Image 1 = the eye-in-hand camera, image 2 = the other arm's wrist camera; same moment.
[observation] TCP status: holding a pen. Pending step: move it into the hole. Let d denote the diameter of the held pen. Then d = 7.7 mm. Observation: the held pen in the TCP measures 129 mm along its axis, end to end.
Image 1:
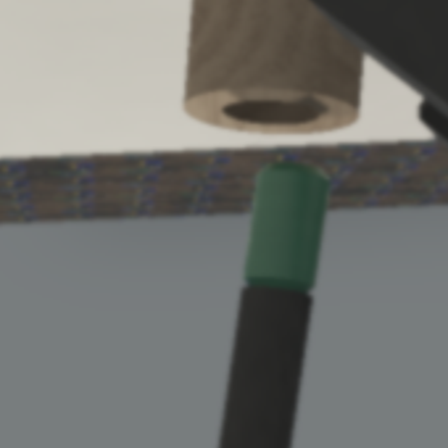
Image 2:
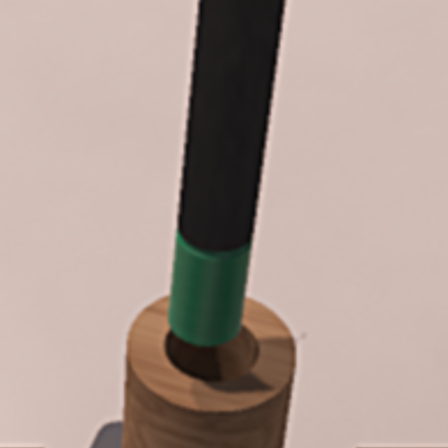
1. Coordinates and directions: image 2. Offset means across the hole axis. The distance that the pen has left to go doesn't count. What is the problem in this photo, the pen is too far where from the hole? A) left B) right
A

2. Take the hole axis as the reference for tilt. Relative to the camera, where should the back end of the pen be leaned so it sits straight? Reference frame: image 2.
Toward the camera

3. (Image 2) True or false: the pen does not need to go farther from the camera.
False

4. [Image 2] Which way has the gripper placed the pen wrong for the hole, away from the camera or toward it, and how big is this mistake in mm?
Toward the camera, 2.9 mm.

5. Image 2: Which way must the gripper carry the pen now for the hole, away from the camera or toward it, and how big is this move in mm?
Away from the camera, 2.9 mm.
